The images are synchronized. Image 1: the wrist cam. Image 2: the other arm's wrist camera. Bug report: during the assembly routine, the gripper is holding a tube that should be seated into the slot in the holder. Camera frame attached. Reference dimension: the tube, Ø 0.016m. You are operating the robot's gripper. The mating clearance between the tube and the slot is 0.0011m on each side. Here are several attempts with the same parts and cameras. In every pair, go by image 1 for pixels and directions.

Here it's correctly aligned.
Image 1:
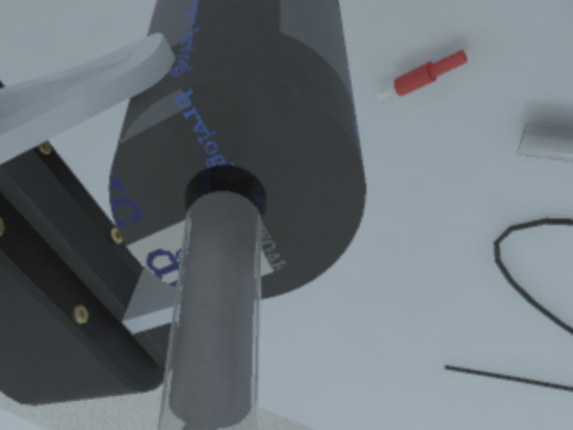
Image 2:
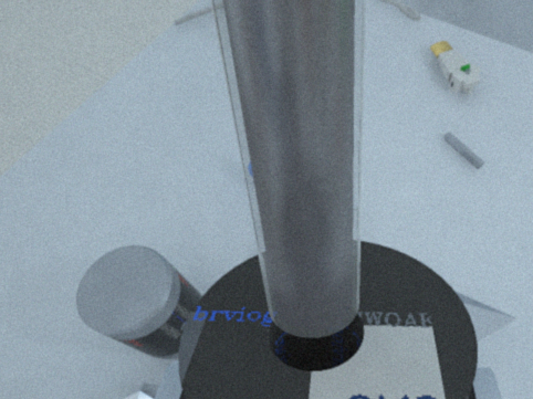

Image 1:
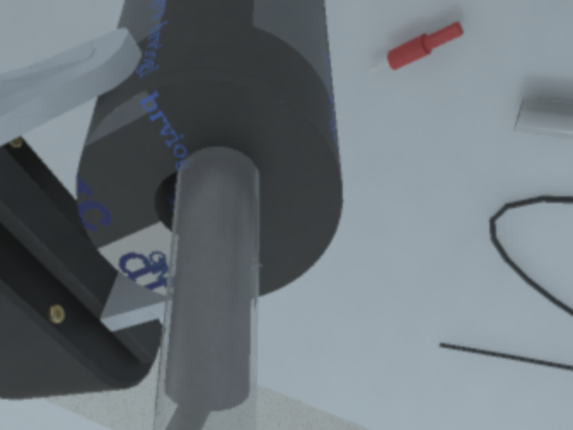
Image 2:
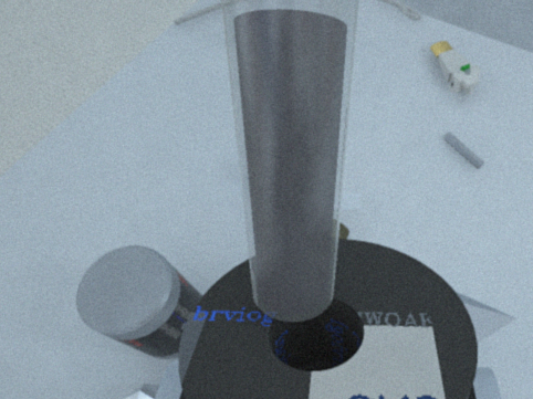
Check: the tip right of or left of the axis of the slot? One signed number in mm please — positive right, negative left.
4
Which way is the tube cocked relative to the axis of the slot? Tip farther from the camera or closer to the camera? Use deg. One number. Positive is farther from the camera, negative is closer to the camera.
-5
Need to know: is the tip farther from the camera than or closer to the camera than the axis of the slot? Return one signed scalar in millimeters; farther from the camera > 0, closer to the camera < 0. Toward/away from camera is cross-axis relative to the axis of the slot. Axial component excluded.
-9
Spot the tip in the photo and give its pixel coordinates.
[218, 177]
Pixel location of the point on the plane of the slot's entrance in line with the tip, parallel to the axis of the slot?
[219, 172]
